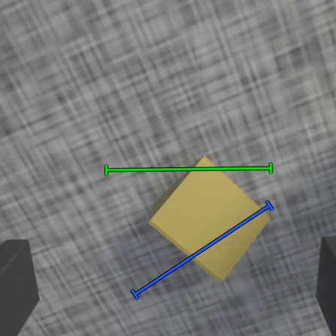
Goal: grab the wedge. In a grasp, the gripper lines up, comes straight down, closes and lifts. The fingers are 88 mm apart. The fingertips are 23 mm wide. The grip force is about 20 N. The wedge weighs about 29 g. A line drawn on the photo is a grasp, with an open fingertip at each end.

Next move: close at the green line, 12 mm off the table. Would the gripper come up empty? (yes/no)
yes
